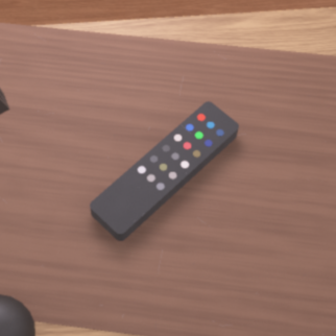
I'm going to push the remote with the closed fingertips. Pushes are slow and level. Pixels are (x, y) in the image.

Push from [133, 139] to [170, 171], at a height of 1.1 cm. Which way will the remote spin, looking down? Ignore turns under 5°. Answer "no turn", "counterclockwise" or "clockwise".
no turn
